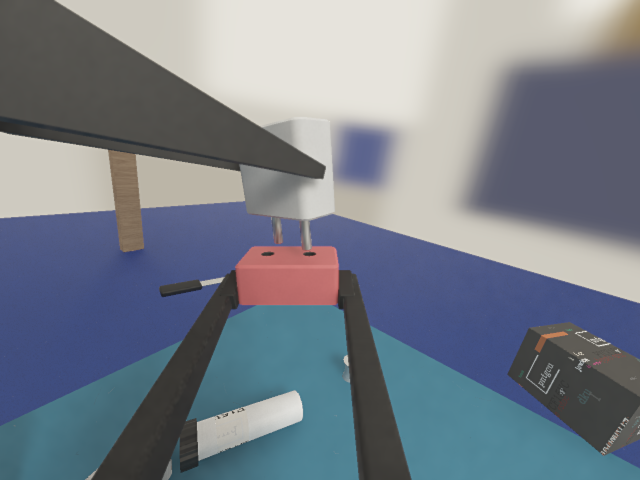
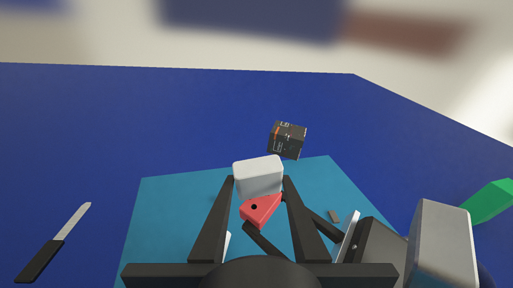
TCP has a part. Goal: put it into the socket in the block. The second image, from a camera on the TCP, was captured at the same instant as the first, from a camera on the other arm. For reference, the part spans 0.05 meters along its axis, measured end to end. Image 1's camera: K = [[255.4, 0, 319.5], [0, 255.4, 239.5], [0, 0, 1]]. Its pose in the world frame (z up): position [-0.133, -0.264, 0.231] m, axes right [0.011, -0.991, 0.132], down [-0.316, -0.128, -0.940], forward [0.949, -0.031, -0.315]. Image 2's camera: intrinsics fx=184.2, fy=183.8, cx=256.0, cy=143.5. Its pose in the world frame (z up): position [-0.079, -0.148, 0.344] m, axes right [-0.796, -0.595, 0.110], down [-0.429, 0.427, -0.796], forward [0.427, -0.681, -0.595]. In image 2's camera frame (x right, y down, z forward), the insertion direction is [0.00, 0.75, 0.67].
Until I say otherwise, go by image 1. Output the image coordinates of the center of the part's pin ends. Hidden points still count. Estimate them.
[292, 246]
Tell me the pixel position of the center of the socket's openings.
[288, 253]
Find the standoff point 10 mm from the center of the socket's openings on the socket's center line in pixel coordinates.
[287, 232]
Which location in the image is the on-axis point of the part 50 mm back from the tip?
[279, 127]
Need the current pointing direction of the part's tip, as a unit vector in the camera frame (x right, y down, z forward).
[0.07, 0.96, 0.28]
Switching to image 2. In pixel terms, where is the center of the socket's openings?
[259, 199]
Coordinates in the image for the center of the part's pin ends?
[259, 196]
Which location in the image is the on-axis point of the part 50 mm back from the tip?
[257, 166]
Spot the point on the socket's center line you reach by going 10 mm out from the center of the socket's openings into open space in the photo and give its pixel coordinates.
[259, 194]
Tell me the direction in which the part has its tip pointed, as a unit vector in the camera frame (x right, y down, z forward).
[0.04, 0.70, 0.71]
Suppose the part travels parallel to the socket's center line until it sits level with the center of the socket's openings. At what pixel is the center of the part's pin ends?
[259, 197]
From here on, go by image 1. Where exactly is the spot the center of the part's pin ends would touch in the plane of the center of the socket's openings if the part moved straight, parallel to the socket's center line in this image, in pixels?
[292, 252]
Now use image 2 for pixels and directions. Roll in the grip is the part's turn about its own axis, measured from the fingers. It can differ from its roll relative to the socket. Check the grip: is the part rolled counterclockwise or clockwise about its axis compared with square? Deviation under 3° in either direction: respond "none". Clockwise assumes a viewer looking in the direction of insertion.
Counterclockwise
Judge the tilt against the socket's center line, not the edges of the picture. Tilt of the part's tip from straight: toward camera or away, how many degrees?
Away, 3°
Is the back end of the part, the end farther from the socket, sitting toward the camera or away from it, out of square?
Toward the camera
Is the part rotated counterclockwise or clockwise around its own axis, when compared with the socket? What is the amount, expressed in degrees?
Clockwise, 41°
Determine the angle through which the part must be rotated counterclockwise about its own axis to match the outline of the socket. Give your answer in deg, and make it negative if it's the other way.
+41
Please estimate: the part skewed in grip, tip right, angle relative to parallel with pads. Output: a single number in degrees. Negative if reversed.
+2
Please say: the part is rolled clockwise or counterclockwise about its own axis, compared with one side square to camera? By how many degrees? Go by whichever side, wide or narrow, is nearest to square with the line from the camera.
Counterclockwise, 9°
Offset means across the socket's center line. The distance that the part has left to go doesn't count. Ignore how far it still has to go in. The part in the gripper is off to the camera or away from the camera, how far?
Away from the camera, 2.2 mm.
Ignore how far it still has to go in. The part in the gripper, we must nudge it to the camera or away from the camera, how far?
To the camera, 2.2 mm.
